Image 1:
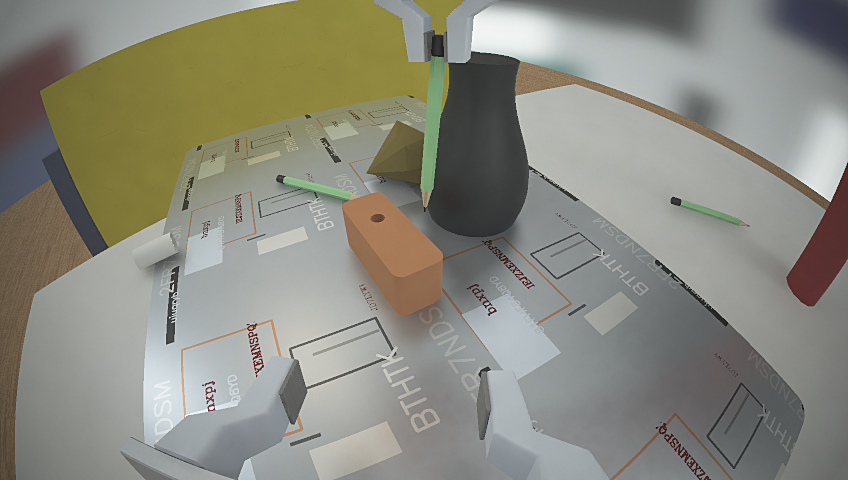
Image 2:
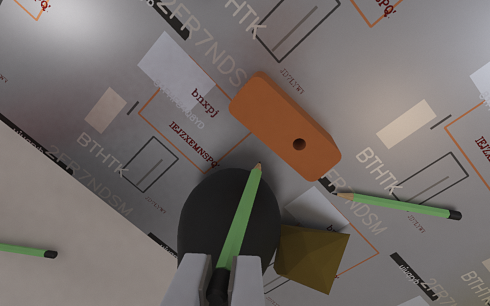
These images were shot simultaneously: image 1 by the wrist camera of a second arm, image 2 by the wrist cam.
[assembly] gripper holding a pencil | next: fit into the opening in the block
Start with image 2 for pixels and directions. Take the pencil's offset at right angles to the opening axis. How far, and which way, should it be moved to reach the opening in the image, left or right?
26 mm right

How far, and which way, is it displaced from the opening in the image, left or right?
26 mm left

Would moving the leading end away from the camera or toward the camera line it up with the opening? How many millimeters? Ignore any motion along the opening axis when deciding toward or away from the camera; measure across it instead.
toward, 12 mm

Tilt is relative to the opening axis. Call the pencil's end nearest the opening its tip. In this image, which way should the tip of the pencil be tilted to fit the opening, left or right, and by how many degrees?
Left, 5 degrees

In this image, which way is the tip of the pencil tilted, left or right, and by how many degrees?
Right, 5 degrees

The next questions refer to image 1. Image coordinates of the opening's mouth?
(377, 218)

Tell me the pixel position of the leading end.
(424, 211)

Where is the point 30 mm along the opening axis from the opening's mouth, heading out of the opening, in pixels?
(372, 173)

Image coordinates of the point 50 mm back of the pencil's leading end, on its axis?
(431, 134)

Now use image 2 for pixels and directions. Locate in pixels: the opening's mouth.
(299, 144)

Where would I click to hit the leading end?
(260, 161)

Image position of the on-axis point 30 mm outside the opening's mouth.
(303, 165)

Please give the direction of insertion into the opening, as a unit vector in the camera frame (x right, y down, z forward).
[0.09, -0.40, 0.91]

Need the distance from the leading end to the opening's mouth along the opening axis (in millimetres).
0 mm

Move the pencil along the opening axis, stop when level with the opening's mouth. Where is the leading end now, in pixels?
(260, 161)

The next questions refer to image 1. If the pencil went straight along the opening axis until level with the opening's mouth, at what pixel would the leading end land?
(424, 212)
